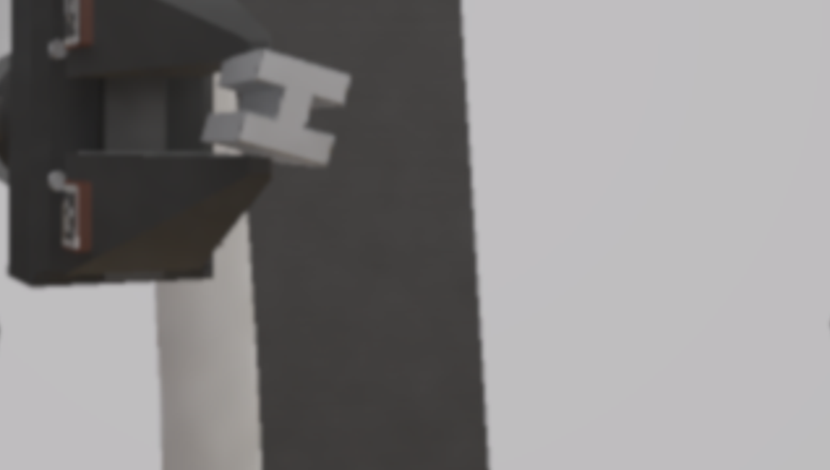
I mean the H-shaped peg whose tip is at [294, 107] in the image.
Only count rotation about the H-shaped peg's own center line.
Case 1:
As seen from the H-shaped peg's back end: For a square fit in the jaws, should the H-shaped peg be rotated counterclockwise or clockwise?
clockwise
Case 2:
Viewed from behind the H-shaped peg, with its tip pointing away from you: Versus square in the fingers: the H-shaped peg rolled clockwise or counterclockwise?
counterclockwise
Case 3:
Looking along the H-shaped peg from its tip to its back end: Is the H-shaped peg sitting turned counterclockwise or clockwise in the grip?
clockwise
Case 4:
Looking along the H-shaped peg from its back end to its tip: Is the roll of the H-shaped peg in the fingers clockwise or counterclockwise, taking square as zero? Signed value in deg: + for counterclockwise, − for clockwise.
16.2
